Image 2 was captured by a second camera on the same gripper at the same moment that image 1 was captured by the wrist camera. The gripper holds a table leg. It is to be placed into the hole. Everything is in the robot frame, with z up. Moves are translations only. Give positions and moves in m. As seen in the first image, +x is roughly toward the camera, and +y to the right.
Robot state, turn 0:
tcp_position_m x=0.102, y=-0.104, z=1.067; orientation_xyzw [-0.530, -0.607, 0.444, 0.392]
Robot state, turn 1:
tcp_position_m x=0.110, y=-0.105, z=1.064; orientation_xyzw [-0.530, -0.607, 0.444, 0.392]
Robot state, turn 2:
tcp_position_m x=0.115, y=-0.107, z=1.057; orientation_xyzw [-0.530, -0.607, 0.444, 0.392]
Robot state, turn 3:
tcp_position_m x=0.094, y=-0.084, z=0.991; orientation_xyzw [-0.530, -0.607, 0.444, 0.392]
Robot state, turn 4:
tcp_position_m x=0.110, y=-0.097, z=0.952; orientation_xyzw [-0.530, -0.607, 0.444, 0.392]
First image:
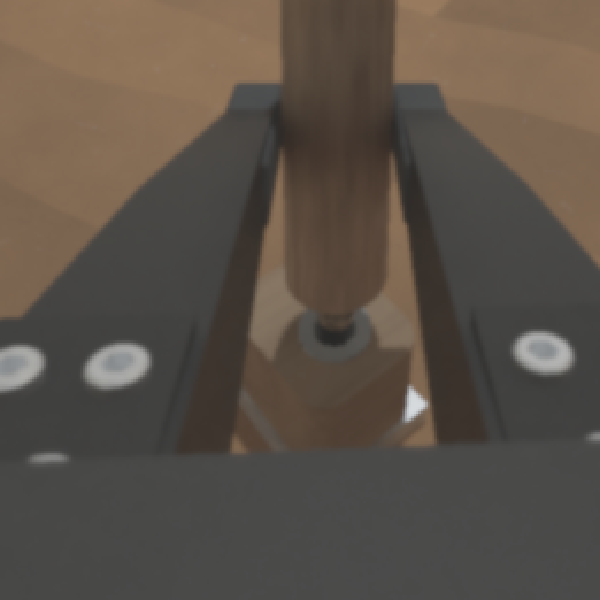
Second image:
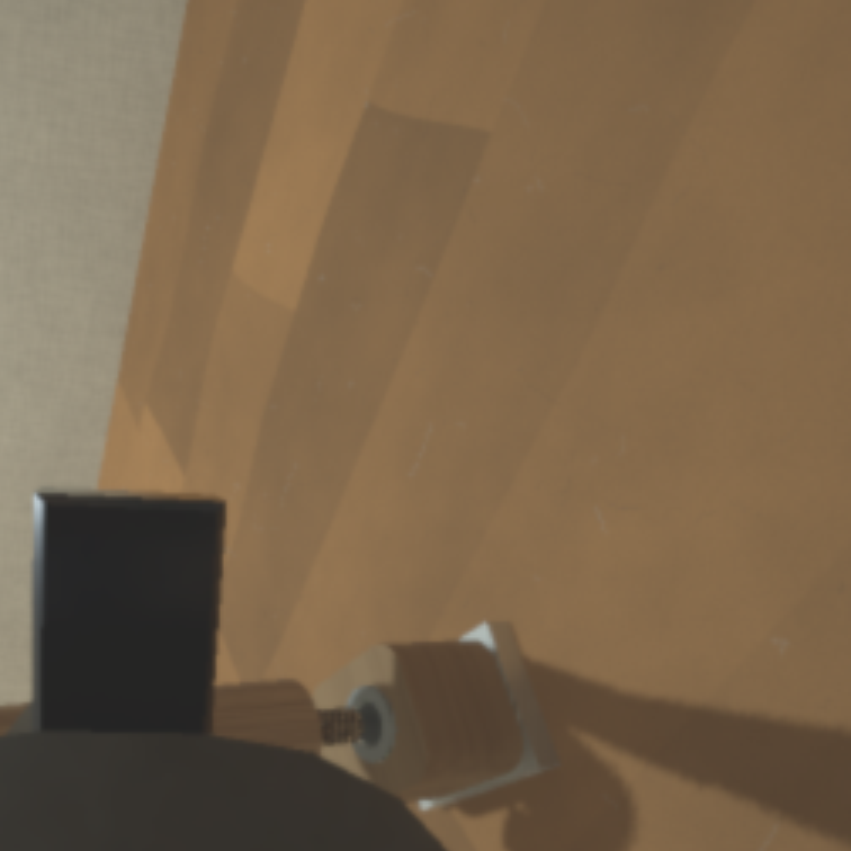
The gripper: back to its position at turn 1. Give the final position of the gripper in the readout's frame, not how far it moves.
x=0.110, y=-0.105, z=1.064
